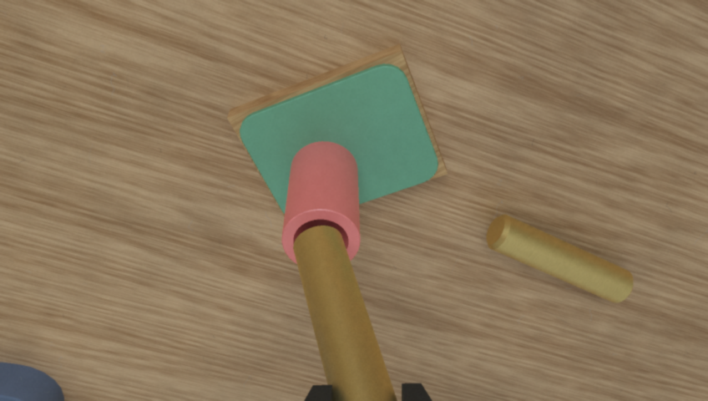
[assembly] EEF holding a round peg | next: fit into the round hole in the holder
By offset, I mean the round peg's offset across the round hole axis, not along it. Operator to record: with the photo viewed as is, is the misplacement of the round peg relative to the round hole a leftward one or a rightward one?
Leftward

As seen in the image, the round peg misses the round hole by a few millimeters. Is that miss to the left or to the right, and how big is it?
To the left, 1.6 mm

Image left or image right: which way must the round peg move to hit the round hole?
Image right

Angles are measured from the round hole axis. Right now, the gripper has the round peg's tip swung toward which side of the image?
Left

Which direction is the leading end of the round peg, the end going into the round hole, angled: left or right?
left

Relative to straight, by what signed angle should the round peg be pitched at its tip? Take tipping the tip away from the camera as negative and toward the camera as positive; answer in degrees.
-7°

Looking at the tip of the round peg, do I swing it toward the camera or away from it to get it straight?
Away

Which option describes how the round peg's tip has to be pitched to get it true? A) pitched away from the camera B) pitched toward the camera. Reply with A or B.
A

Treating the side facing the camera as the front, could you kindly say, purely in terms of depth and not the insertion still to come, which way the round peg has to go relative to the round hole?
Toward the back

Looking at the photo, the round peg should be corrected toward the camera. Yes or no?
No
